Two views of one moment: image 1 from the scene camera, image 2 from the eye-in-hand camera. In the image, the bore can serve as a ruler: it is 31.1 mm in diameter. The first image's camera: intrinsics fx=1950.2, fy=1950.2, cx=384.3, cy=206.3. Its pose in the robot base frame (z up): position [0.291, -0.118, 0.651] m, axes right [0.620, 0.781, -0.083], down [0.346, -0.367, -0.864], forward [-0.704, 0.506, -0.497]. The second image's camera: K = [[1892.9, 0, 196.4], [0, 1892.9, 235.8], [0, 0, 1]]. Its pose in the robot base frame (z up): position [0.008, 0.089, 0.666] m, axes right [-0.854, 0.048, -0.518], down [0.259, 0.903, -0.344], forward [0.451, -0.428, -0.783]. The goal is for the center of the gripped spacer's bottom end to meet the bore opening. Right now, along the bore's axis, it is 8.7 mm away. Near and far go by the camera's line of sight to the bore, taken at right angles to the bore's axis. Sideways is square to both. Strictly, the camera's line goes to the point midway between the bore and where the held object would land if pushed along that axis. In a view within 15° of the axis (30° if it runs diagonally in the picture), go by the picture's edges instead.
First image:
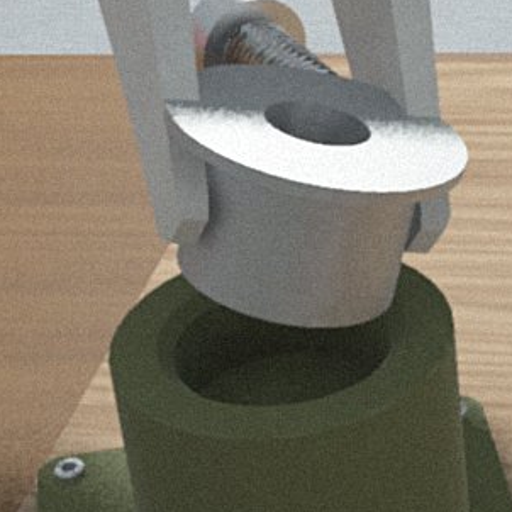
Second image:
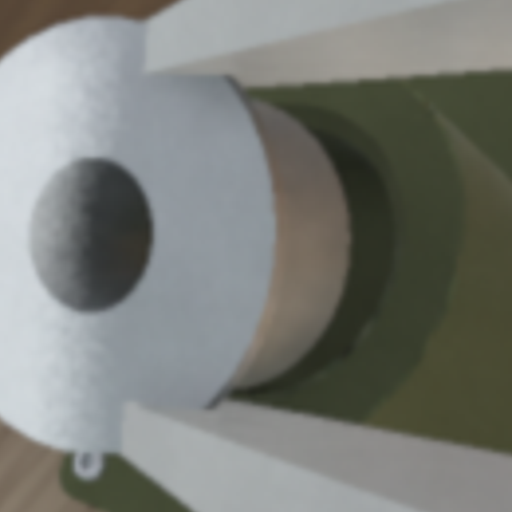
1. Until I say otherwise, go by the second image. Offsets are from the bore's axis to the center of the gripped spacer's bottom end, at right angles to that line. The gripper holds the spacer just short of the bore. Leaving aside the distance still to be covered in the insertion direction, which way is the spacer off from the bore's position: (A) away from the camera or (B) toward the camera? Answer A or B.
B
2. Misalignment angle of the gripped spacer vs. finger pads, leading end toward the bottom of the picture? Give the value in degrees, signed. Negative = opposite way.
0
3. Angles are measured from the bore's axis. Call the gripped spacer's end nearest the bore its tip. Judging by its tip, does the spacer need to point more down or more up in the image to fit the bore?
down
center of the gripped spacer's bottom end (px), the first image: [285, 272]
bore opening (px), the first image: [280, 332]
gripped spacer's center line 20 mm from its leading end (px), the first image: [313, 142]
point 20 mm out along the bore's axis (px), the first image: [264, 209]
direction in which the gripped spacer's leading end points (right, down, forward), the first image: [-0.21, 0.90, 0.39]
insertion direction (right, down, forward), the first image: [0.08, 0.86, 0.50]
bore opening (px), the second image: [258, 252]
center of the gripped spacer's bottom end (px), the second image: [222, 242]
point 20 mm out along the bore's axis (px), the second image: [160, 185]
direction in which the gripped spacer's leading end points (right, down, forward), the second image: [0.56, 0.04, 0.83]
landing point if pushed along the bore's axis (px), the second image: [262, 270]
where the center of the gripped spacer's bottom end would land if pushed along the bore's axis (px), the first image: [292, 325]
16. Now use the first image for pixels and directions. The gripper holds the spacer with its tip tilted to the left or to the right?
The tip is tilted to the left.
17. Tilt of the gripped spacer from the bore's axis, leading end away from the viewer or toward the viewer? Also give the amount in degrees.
toward, 4°
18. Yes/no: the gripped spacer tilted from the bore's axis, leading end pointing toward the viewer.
yes
